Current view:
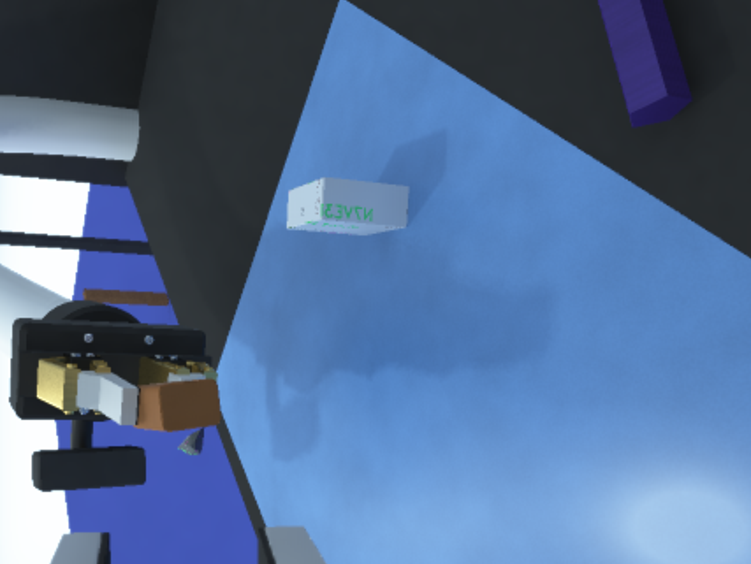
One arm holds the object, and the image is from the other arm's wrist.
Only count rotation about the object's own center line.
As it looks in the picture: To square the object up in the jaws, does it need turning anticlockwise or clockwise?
clockwise
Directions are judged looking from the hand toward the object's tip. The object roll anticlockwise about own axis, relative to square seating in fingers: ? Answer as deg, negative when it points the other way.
-7
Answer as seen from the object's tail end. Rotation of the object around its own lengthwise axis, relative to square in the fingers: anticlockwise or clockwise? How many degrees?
7 degrees clockwise
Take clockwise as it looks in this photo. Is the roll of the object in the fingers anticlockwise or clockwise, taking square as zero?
anticlockwise
